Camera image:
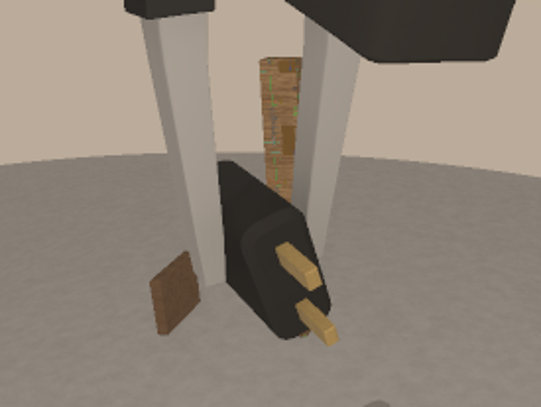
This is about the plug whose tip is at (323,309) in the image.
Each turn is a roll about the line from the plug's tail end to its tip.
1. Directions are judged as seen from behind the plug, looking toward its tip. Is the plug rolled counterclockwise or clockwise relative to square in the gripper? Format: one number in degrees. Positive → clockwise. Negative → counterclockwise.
18

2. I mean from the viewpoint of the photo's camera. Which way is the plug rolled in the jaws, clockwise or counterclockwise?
counterclockwise
